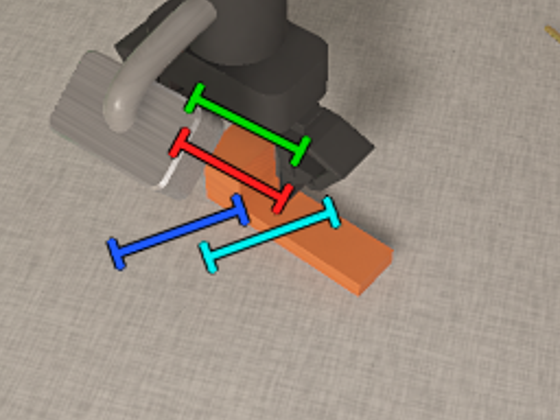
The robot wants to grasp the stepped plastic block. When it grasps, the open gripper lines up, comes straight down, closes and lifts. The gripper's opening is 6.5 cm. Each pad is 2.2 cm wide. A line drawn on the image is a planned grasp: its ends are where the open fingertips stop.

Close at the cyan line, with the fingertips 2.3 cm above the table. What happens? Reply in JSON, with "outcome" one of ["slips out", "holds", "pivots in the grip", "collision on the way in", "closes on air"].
{"outcome": "closes on air"}
